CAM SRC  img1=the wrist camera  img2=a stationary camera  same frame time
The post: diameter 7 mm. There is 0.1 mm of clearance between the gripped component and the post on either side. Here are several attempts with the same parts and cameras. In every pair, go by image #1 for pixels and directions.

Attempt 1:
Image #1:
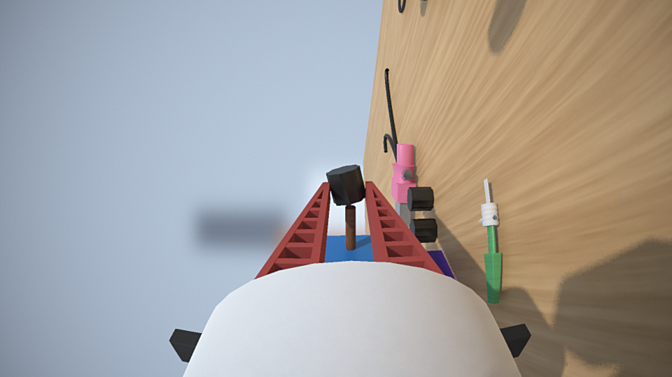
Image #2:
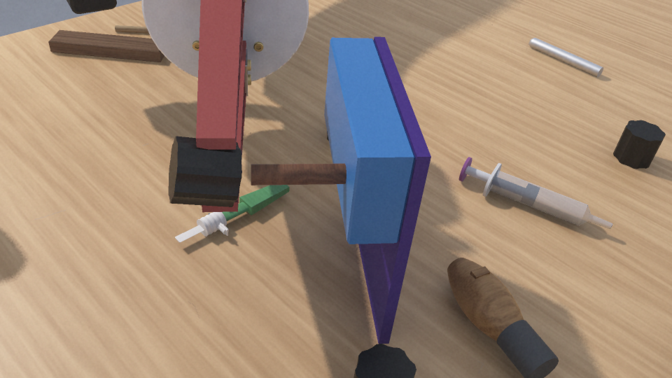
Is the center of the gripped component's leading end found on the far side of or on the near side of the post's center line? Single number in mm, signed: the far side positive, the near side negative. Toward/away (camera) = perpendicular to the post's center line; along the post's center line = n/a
-0.1
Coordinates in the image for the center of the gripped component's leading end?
[350, 199]
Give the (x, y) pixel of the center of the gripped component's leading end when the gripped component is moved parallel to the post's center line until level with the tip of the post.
[350, 207]
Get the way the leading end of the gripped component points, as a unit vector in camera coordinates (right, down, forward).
[0.25, 0.94, 0.26]

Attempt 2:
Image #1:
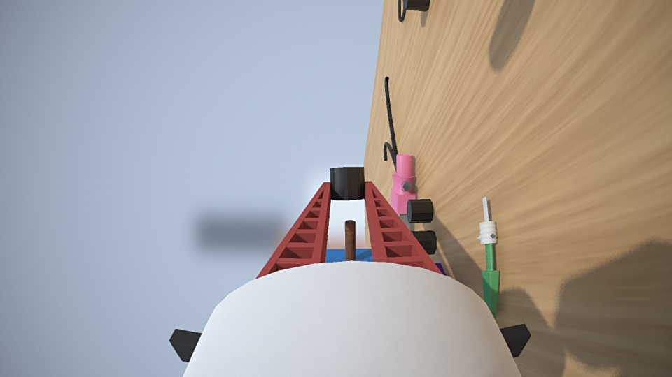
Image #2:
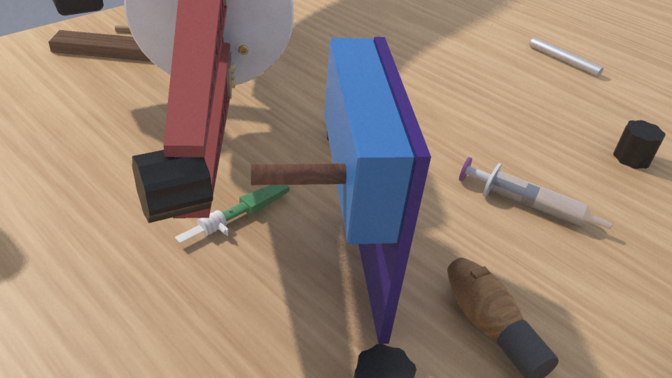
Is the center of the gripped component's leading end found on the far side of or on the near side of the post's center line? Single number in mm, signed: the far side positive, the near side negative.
+1.6
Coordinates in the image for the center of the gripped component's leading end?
[348, 199]
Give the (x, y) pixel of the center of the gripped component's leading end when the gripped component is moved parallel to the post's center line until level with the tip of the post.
[348, 221]
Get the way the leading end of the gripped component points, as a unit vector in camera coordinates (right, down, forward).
[0.03, 1.00, 0.03]

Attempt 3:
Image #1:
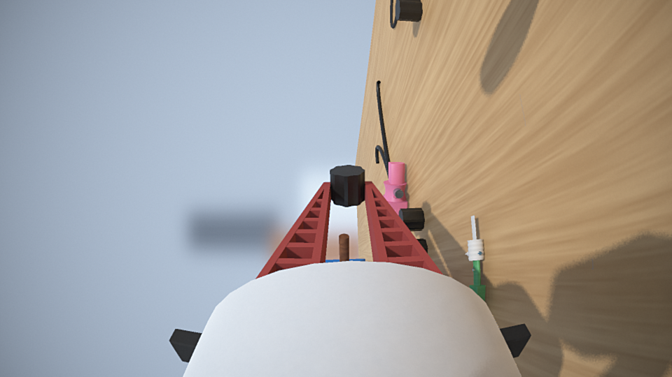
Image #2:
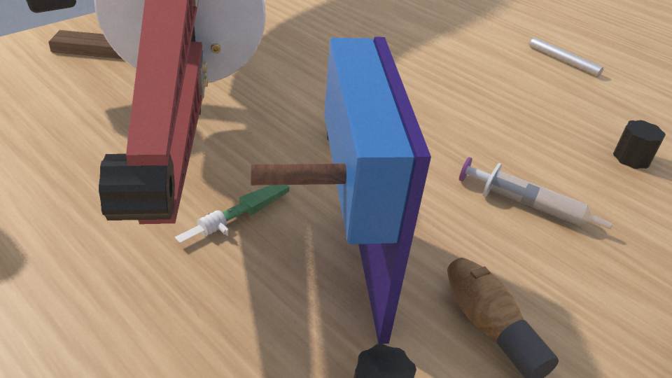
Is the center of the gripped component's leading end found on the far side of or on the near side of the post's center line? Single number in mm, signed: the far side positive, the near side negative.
+1.8
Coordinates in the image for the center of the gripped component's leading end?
[347, 199]
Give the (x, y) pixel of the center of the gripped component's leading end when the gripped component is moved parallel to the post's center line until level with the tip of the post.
[348, 234]
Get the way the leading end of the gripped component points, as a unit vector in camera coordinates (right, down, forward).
[0.03, 0.92, 0.39]

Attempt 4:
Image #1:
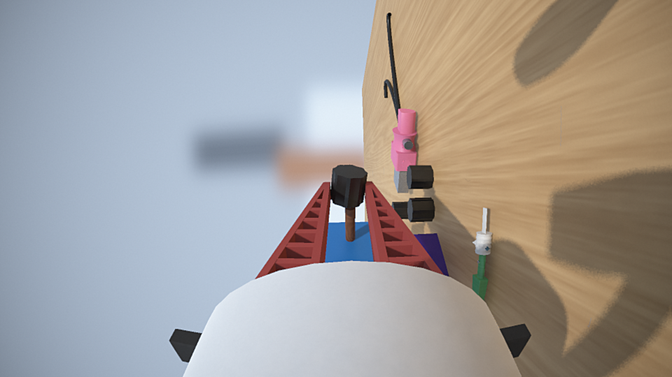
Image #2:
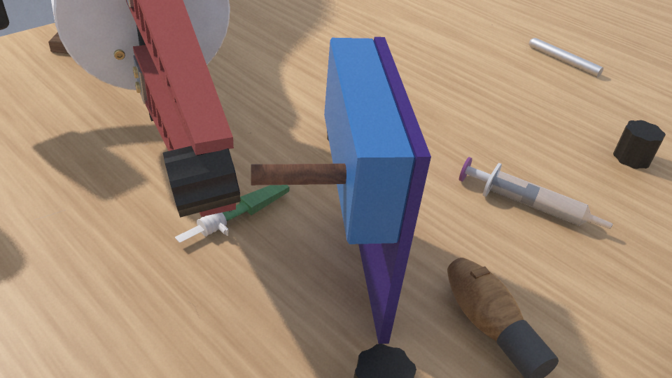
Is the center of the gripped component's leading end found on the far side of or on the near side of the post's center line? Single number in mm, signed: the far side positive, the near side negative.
0.0
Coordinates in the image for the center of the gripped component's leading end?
[346, 199]
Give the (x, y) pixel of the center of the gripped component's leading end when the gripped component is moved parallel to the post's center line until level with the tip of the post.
[346, 206]
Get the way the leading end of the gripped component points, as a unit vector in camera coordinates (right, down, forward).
[-0.09, 0.89, 0.45]

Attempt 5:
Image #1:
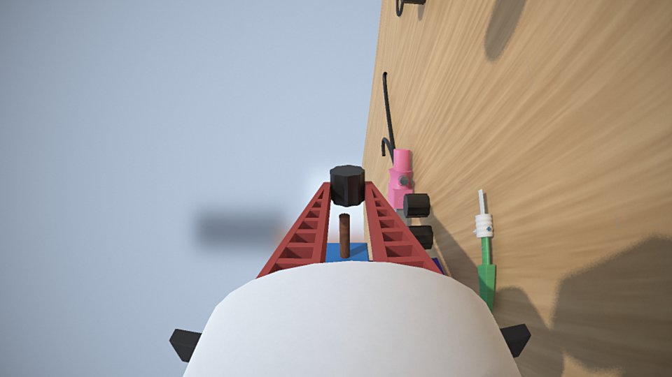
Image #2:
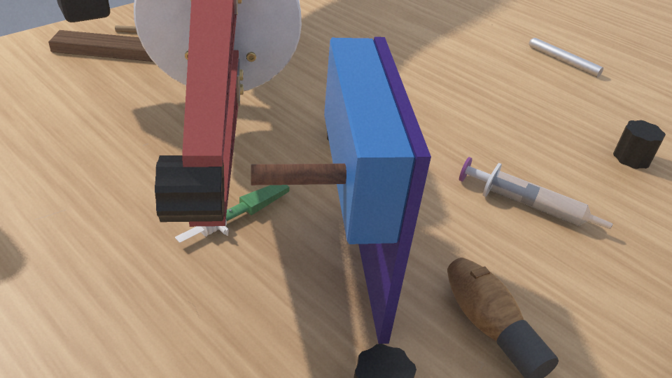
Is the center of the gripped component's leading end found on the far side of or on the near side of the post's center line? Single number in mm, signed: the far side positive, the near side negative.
+3.9
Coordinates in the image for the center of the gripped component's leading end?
[347, 199]
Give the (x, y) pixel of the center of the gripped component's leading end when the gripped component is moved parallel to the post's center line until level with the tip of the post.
[348, 212]
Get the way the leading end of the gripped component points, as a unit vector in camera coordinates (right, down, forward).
[0.03, 0.92, 0.39]
